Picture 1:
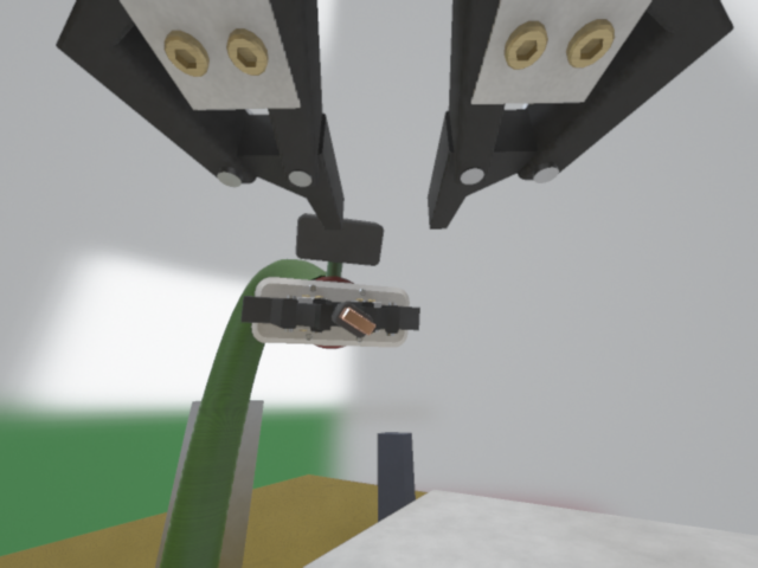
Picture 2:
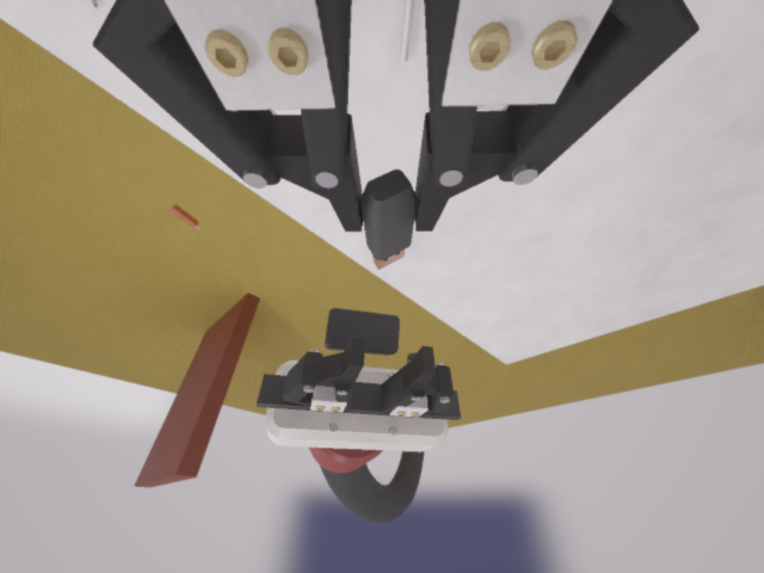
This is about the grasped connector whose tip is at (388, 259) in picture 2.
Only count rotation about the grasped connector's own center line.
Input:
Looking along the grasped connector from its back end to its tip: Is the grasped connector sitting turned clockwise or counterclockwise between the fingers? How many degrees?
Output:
Counterclockwise, 29°

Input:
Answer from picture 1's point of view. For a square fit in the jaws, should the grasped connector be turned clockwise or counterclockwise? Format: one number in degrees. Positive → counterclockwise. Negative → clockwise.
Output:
+29

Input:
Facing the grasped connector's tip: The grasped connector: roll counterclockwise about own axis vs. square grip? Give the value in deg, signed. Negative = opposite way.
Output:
-29

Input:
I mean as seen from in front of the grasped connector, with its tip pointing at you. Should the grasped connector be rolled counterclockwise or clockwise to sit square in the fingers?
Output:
Counterclockwise
